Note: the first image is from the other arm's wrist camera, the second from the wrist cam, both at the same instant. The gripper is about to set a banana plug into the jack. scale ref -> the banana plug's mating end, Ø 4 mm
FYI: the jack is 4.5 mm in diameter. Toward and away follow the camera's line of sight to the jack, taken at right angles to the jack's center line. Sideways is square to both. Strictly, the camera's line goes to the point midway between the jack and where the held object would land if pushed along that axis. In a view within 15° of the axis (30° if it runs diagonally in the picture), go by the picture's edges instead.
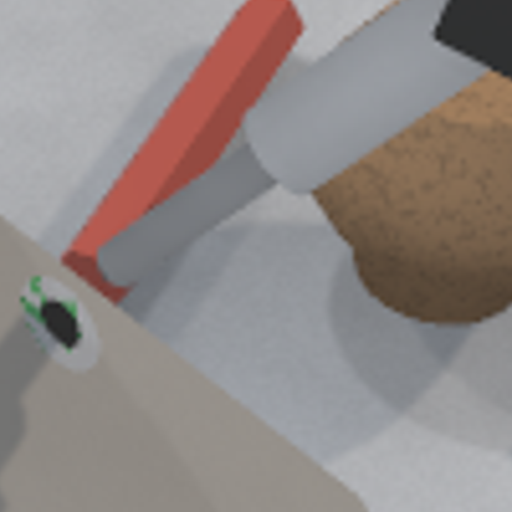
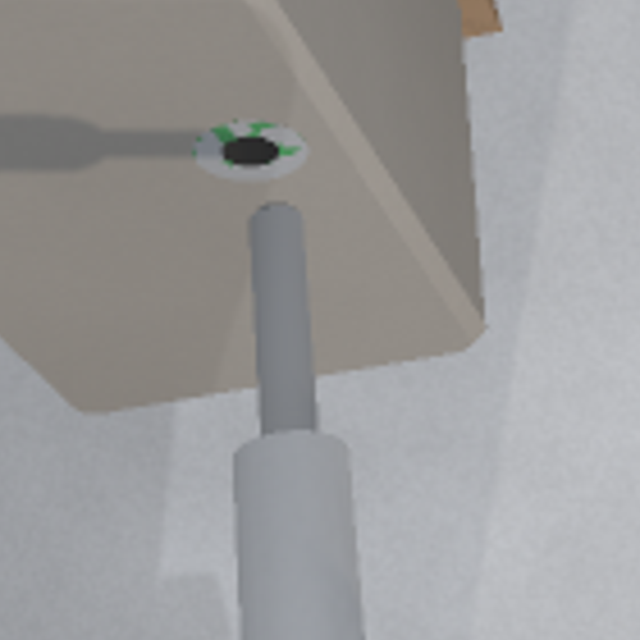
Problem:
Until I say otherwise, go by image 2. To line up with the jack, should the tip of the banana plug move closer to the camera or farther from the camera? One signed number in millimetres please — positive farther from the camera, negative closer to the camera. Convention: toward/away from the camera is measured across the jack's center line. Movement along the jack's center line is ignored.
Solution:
+1.0
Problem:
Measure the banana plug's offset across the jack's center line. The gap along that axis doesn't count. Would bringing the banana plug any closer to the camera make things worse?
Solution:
Yes
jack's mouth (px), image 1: (60, 323)
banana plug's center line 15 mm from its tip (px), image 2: (288, 411)
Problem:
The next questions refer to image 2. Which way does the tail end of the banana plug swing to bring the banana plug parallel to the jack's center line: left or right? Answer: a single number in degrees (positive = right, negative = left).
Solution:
-3
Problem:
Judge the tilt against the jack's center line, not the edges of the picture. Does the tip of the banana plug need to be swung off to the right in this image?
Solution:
Yes.
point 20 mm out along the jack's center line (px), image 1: (242, 200)
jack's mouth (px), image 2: (250, 151)
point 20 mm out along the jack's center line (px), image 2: (249, 410)
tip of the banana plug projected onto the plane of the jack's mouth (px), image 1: (60, 303)
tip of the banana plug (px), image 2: (275, 211)
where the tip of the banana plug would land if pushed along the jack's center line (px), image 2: (275, 144)
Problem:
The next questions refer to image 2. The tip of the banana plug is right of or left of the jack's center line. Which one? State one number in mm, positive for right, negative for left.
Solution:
+1.9
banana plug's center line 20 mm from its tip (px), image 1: (298, 138)
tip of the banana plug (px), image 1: (108, 270)
